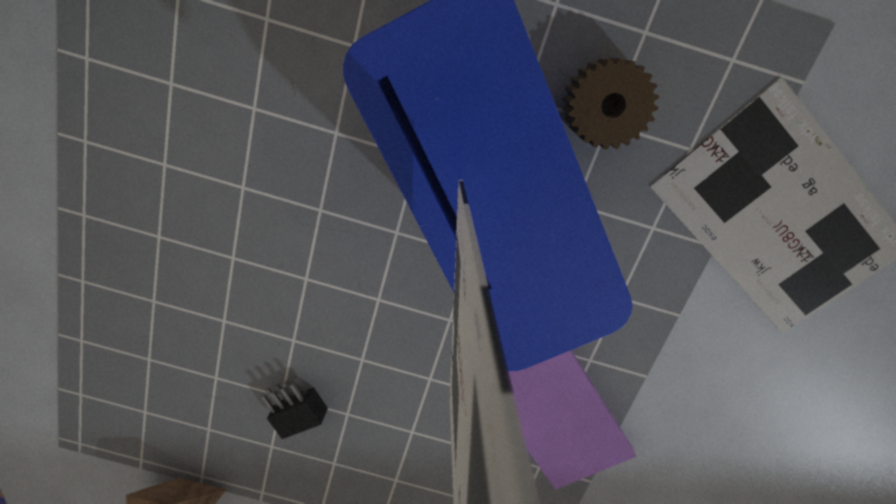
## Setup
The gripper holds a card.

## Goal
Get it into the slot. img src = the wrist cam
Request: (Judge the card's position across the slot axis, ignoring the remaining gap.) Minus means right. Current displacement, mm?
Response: -2.5 mm

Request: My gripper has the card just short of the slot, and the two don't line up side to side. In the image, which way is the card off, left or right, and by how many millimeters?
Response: Right, 2.5 mm

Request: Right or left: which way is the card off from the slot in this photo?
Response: It's off to the right.

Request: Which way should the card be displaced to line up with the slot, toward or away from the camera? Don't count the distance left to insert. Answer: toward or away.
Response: toward

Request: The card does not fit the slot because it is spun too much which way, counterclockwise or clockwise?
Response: clockwise
